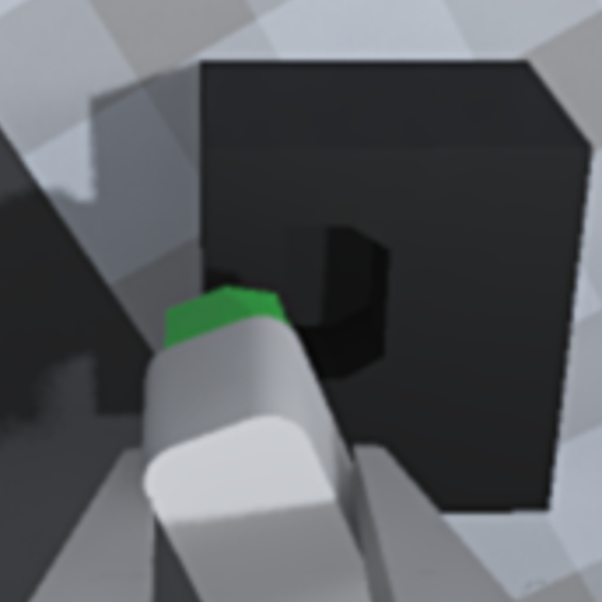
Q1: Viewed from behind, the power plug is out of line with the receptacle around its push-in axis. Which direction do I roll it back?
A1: Clockwise
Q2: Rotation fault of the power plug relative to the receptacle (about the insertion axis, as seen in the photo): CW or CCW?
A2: CCW
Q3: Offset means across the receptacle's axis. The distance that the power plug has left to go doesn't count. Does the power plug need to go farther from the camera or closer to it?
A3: Closer to the camera, by 1 mm.
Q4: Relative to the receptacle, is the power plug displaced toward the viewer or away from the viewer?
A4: Away from the viewer
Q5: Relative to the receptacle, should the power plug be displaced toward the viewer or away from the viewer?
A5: Toward the viewer
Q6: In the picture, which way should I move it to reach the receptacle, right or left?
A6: right
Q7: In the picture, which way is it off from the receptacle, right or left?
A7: left
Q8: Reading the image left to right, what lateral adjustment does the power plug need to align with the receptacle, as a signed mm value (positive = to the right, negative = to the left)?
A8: +12 mm
